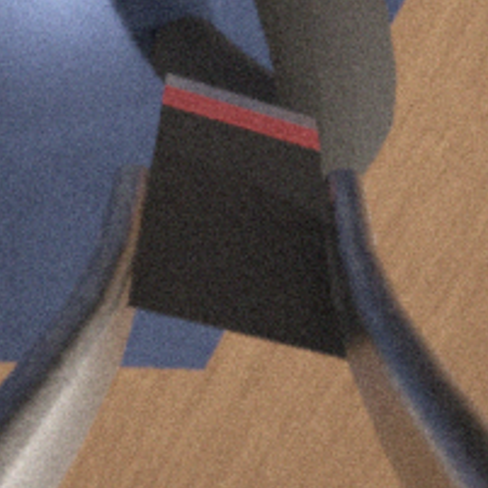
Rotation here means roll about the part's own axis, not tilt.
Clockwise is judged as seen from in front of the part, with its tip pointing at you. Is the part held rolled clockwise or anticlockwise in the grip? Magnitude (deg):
Anticlockwise, 18°
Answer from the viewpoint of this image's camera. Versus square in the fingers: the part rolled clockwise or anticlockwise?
Clockwise
